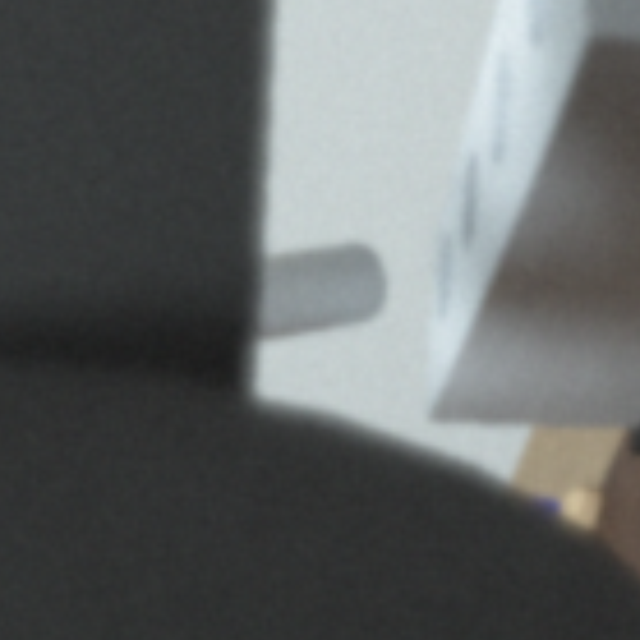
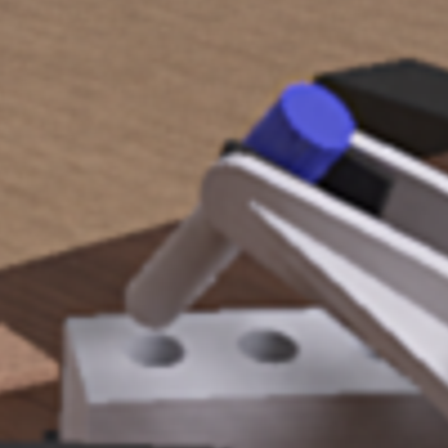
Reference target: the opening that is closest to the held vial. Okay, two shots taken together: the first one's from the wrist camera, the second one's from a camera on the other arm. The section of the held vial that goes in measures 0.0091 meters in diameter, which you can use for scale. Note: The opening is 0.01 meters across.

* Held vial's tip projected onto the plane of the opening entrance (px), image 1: (443, 285)
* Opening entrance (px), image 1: (445, 275)
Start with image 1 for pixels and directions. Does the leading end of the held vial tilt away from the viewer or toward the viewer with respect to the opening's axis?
Away
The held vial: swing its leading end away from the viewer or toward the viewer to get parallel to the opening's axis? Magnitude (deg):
Toward, 28°
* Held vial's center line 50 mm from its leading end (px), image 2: (316, 118)
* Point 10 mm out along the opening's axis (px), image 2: (158, 298)
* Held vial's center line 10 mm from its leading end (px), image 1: (286, 294)
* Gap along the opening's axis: 8 mm
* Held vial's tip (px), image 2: (147, 308)
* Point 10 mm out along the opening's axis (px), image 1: (354, 269)
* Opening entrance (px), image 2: (154, 350)
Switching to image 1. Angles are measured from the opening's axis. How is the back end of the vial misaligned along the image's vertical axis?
Tilted down
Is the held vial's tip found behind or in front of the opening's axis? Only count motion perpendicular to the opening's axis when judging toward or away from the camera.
Behind
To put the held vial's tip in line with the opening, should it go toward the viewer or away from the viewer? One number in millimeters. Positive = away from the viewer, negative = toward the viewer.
-1
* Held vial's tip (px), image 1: (367, 280)
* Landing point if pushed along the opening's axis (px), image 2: (144, 352)
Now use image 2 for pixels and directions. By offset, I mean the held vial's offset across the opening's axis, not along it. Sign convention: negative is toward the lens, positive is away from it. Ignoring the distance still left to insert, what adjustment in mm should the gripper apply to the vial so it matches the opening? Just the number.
1
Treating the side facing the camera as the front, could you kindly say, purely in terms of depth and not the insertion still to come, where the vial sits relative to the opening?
In front of it
